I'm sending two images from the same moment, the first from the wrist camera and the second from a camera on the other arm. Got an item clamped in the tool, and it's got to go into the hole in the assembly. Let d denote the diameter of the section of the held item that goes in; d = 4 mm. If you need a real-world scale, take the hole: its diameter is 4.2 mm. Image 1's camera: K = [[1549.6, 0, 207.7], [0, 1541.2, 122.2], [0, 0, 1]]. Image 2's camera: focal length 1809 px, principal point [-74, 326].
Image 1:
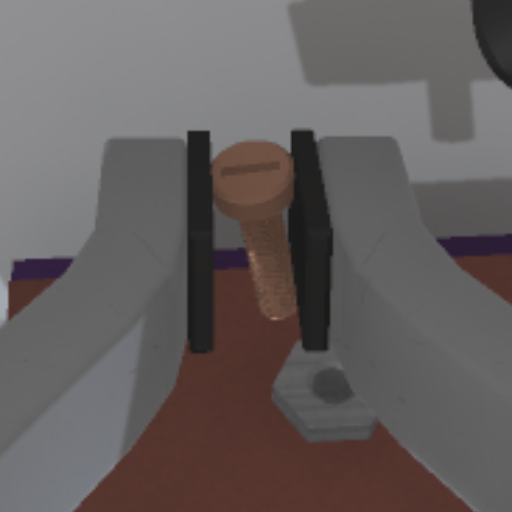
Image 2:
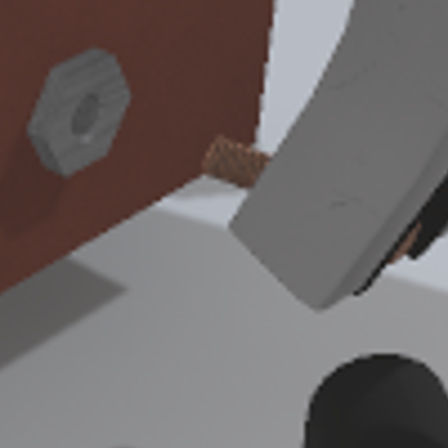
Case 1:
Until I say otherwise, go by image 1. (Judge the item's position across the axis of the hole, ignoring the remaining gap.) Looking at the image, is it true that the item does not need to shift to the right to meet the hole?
No
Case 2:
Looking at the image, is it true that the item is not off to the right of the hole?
Yes
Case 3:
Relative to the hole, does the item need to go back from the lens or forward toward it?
Forward toward the lens, 1.0 mm.
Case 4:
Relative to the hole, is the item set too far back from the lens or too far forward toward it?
Too far back from the lens, 1.0 mm.
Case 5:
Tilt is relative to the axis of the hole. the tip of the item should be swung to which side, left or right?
left
